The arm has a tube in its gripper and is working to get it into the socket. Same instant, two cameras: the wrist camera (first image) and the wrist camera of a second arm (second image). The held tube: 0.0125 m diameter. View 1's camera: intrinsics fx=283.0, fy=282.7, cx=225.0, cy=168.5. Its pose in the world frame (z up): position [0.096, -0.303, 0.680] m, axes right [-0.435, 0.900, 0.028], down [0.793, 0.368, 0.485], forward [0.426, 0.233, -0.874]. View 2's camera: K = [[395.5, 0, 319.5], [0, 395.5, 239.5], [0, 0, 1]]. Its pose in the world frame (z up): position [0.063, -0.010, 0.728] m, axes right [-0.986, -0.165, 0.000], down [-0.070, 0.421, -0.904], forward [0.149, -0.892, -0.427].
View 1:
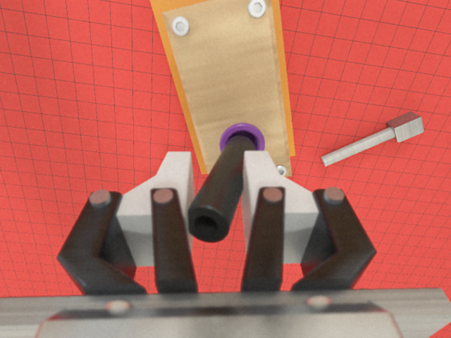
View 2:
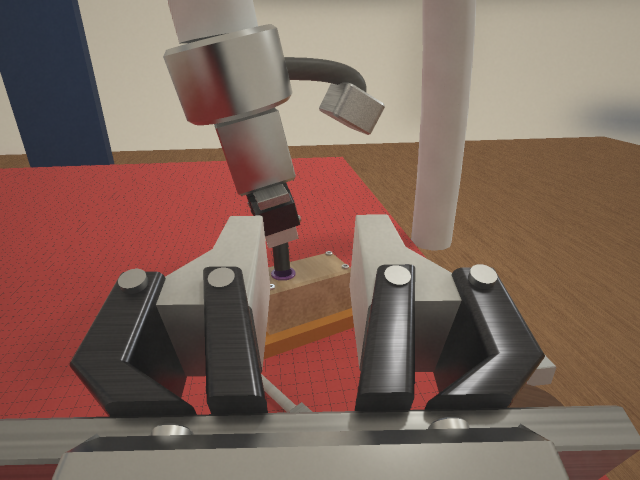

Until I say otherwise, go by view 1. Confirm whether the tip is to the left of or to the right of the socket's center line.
Left
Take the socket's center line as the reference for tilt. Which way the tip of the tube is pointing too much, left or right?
It points too much to the right.
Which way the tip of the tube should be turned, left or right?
It should be turned to the left.
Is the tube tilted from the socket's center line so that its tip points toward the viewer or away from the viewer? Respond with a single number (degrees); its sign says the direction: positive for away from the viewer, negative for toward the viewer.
3
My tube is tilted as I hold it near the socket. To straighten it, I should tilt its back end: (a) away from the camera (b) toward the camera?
a
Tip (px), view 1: (240, 149)
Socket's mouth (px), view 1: (242, 146)
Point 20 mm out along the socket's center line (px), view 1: (247, 169)
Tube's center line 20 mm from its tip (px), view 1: (229, 173)
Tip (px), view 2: (282, 268)
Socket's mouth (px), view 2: (283, 272)
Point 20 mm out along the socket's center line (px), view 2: (282, 249)
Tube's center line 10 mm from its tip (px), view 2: (281, 256)
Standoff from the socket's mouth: 2.6 mm
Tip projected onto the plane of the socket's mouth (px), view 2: (282, 271)
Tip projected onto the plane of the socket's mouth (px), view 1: (240, 147)
